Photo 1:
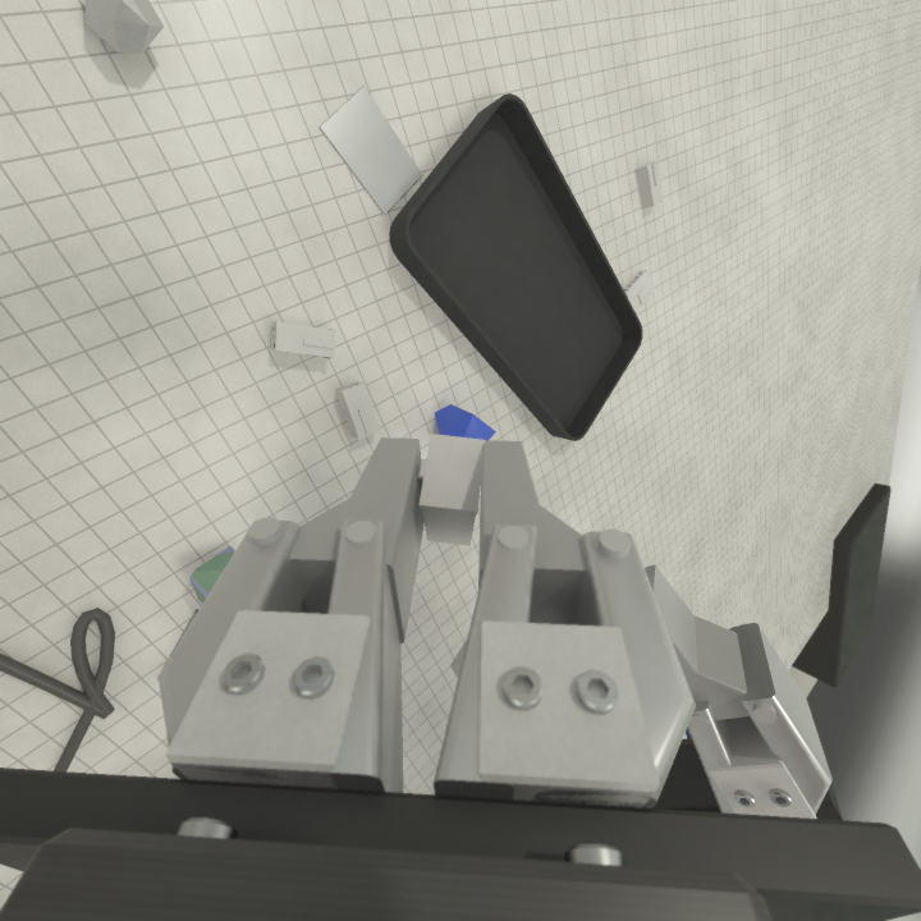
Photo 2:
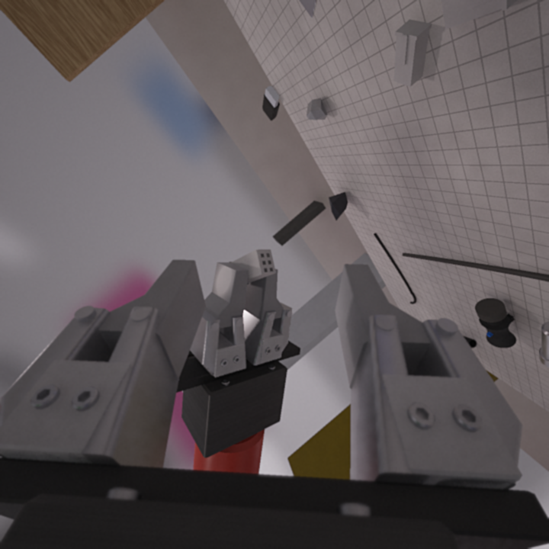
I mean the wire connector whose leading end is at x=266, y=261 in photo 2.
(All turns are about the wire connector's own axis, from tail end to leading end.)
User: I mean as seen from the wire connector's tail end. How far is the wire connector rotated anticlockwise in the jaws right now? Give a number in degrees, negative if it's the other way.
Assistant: -4
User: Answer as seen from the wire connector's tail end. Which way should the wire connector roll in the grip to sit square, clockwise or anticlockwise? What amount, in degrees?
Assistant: anticlockwise, 4°
